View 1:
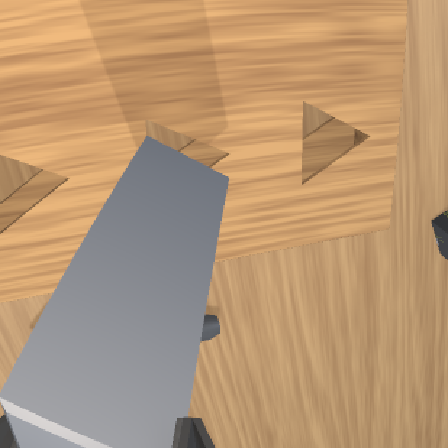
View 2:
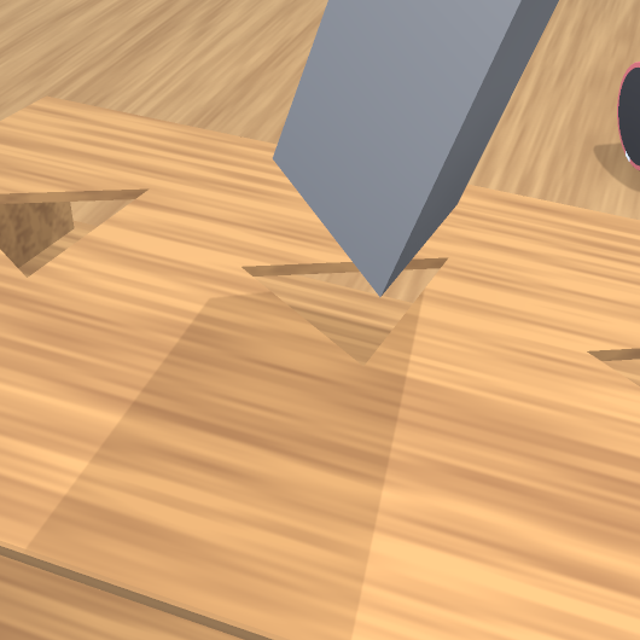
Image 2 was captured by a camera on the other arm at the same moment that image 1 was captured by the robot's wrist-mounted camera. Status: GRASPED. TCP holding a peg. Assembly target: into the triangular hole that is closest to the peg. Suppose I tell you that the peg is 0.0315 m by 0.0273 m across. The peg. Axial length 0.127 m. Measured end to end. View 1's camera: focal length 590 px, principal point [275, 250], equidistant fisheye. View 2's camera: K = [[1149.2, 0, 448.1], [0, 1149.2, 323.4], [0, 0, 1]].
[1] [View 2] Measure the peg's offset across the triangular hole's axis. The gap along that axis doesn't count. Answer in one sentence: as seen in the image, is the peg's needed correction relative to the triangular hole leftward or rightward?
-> Its needed correction is leftward.
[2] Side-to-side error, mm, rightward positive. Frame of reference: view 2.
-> 3 mm
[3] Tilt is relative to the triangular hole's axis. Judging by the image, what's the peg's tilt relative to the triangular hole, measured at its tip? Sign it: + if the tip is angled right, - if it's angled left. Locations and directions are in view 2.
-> -19°
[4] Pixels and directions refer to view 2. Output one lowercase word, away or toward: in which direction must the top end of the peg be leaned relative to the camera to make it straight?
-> away
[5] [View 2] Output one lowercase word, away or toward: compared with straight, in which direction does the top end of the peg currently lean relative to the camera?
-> toward
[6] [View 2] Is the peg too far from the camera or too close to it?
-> Too close to the camera, by 1 mm.
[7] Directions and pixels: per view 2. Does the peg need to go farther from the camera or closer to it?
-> Farther from the camera, by 1 mm.
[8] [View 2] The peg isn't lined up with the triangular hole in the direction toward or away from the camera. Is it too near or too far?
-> Too near
